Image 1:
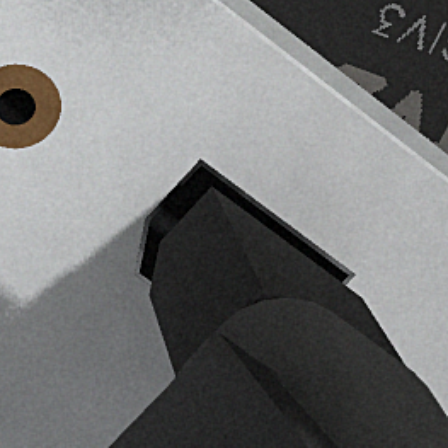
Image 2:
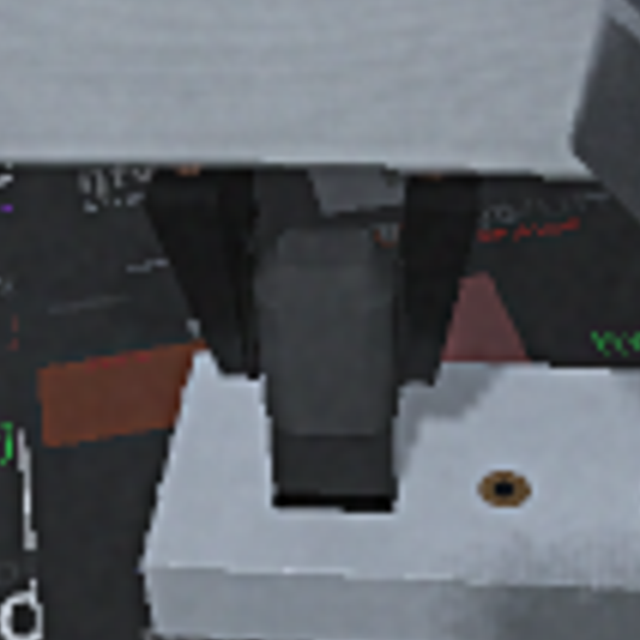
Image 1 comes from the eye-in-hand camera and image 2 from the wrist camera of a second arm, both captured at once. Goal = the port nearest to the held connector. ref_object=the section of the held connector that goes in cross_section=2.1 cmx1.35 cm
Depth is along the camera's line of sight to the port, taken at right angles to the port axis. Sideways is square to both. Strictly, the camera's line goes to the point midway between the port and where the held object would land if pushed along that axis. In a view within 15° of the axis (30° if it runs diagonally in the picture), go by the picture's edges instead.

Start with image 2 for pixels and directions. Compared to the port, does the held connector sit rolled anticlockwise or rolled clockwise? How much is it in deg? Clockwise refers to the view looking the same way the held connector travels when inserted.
0°
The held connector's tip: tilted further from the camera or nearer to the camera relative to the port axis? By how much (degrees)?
0°
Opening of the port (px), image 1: [232, 265]
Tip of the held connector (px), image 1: [243, 286]
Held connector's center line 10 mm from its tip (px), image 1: [276, 356]
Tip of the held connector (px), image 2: [336, 468]
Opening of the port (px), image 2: [336, 481]
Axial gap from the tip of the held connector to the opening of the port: 0.4 cm
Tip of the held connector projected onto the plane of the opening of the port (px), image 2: [336, 482]
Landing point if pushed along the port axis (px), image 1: [233, 264]
